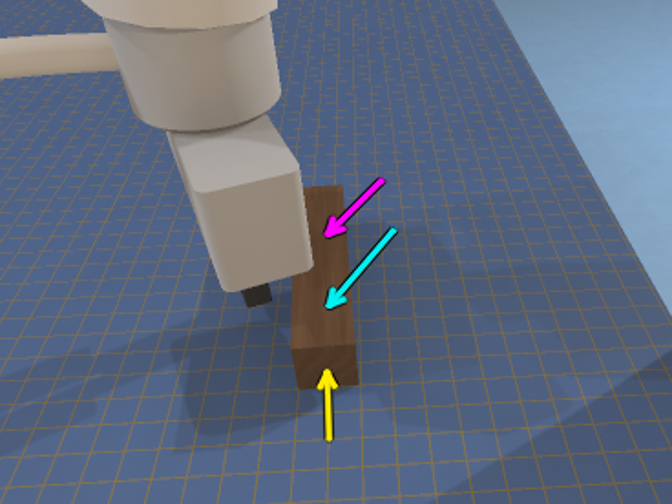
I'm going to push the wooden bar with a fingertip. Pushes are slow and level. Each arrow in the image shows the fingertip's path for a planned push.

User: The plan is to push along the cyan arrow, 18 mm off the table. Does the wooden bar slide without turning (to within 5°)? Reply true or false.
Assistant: false
